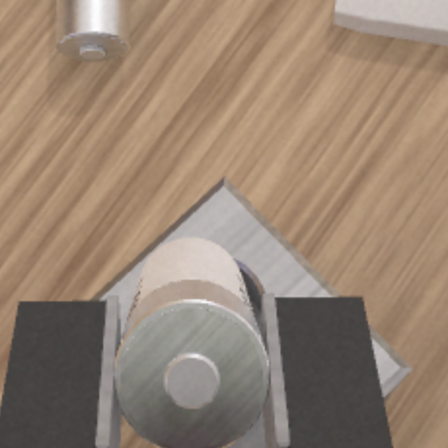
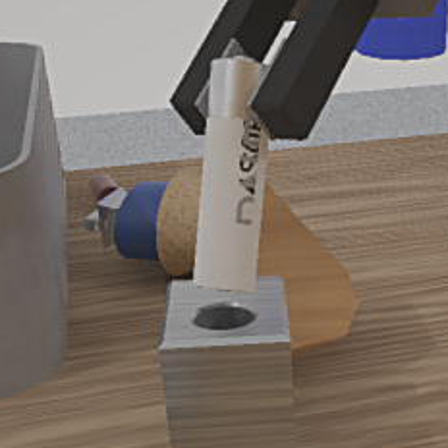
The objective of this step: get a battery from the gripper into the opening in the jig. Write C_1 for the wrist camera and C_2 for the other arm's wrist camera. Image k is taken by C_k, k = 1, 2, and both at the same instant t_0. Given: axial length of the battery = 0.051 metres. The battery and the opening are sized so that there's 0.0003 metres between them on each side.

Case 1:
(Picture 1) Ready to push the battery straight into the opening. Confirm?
No. Swing the battery's upper end 5.1° left and 20.0° up in the image, pivoting on its tip. Shift the battery 2.1 mm right and 1.4 mm down in the image. Then push it straight in.
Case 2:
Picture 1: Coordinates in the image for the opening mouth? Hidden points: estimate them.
(210, 309)
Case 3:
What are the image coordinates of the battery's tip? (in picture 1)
(190, 289)
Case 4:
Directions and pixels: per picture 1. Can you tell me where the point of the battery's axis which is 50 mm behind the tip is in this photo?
(191, 378)
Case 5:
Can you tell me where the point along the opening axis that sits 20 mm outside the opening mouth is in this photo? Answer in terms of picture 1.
(198, 282)
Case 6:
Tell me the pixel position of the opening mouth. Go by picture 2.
(223, 315)
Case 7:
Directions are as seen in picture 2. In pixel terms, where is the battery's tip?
(223, 288)
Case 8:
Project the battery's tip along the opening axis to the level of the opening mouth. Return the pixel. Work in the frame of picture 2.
(226, 320)
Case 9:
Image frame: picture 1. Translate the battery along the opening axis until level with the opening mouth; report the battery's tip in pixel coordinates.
(195, 300)
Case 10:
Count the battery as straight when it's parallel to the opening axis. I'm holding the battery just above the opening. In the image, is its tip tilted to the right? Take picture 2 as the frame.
No
